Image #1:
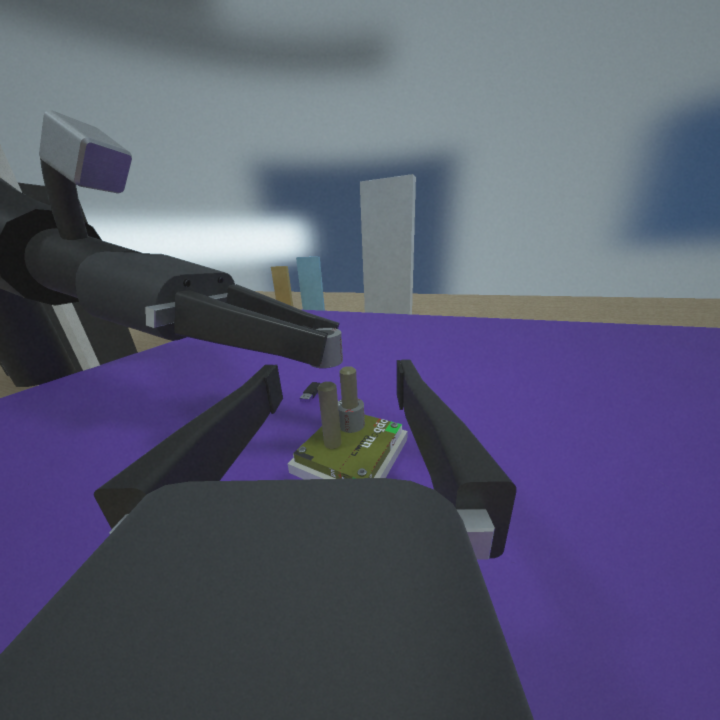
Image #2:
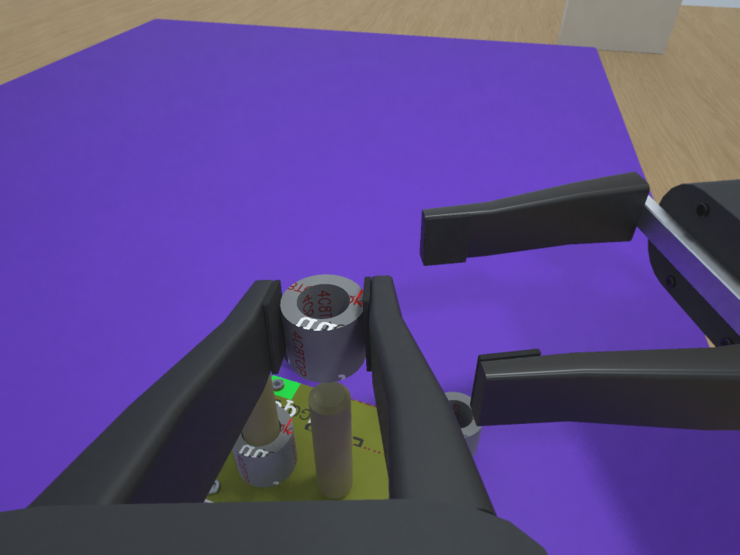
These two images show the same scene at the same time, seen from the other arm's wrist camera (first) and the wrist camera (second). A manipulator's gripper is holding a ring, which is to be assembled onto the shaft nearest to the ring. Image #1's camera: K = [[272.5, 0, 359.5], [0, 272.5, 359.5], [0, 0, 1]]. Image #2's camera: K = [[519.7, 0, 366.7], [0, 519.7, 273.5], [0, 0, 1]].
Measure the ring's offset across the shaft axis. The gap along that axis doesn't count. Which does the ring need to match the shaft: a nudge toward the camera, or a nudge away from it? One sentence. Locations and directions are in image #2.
It needs a nudge toward the camera.
